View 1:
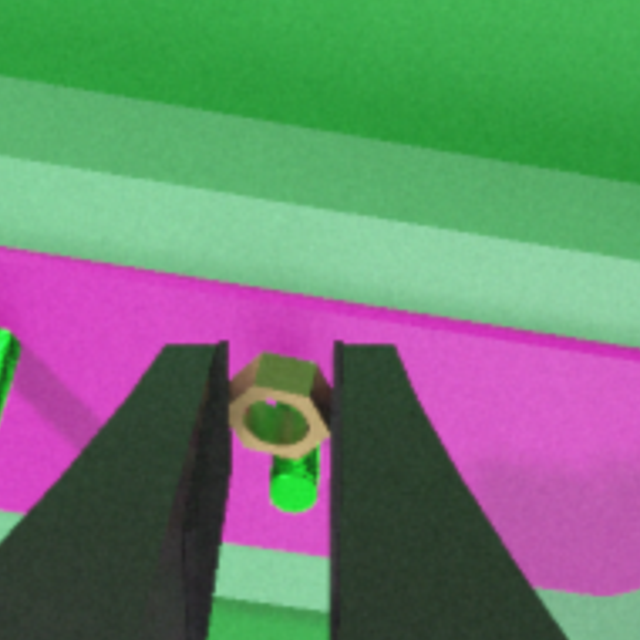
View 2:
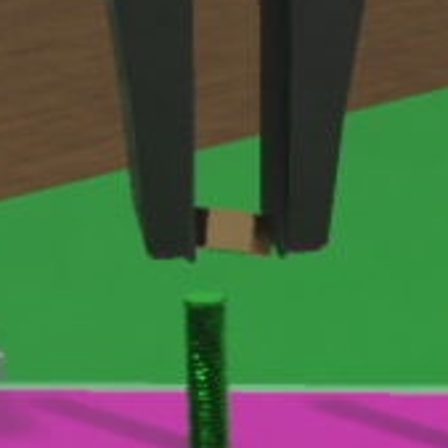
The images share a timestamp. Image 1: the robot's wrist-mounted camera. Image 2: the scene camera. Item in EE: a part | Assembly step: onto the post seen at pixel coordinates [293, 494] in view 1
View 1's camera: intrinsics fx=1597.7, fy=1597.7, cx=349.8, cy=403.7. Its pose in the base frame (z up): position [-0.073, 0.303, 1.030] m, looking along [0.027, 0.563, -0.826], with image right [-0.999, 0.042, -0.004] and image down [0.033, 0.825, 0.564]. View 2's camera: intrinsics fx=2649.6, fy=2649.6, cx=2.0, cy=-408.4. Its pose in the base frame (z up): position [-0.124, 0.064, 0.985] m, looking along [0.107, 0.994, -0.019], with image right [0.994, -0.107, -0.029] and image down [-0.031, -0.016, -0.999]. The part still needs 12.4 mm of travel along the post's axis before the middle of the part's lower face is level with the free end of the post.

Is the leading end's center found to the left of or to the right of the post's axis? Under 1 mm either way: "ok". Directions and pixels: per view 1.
left

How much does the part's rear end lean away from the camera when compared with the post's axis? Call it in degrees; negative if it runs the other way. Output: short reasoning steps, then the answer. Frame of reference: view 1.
If it were straight, the part would be seen about 34° from end-on
It's seen about 48° from end-on
Its rear end leans 48 - 34 = 14° further from the camera, so its leading end points nearer to the camera
=> 14

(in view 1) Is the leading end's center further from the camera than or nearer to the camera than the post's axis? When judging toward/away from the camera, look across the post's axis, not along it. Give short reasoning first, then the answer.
View 1: leading end at [285, 386], post at [293, 494]
View 2: leading end at [227, 251], post at [204, 296]
Let g be the gap along the axis, d the offset away from view 1's camera, and s the offset to the right in view 1
s ≈ -1.6 mm
In view 1 it looks -10.9 mm out along the axis: 0.61 g + 0.79 d + 0.01 s = -10.9
In view 2 it looks 5.5 mm out along the axis: 0.96 g + 0.28 d - 0.02 s = 5.5
Solving: g = 12.5 mm, d = -23.5 mm
=> nearer

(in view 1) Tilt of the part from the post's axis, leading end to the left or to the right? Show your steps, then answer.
Leading end at [285, 386]
10 mm back along its center line: [266, 460]
If it were straight, that would be at [281, 443]
The difference has a component of 14.7 px to the left
At about 10.3 px/mm, that's 14.7 / 10.3 = 1.4 mm
Its rear end leans asin(1.4 / 10) = 8° that way, so its leading end points to the right
=> right
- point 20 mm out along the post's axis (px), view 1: [287, 609]
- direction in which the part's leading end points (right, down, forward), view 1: [0.16, -0.73, 0.67]
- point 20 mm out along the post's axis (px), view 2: [200, 149]
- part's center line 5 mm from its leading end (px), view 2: [231, 211]
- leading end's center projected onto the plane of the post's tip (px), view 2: [230, 349]
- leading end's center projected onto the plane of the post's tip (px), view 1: [289, 323]

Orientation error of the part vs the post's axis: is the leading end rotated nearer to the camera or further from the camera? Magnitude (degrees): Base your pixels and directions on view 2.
nearer, 14 deg

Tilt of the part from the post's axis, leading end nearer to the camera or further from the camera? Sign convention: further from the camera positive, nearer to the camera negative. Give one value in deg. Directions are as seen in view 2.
-14
